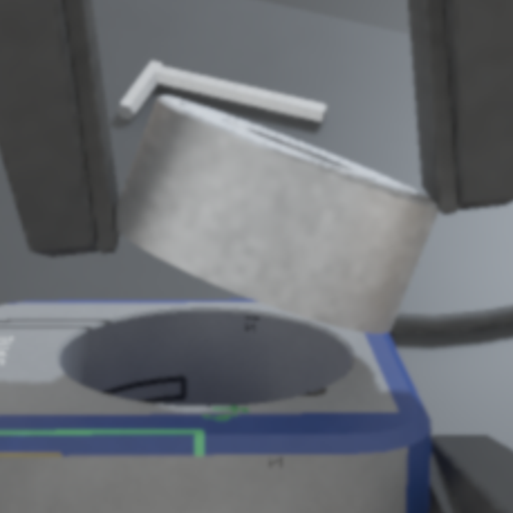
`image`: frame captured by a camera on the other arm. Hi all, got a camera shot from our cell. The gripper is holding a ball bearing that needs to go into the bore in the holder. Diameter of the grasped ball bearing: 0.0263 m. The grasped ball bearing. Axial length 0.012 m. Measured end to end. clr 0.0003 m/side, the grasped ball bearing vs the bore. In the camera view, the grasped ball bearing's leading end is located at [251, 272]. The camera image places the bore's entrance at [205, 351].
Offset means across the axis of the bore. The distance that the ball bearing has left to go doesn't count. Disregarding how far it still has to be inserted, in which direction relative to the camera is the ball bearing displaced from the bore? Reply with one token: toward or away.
toward

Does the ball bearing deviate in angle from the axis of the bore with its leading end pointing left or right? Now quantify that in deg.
left, 21°

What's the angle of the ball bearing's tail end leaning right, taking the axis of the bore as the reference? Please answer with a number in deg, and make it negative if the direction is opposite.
21

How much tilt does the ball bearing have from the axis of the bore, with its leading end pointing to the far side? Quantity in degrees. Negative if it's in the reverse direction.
-6
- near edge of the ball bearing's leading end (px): [259, 302]
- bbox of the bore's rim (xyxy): [59, 308, 351, 405]
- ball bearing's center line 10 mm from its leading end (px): [292, 166]
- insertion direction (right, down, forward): [0.00, 0.97, 0.23]
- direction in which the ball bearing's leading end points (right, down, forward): [-0.36, 0.93, 0.12]
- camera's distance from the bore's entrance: 12.2 cm
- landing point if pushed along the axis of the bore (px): [250, 363]
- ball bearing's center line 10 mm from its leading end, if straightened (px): [251, 160]
